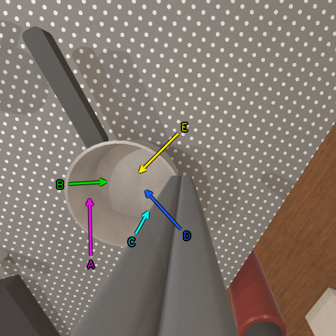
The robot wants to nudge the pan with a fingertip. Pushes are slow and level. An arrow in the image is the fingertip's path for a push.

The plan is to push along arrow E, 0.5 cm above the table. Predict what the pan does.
It slides along with almost no turn.
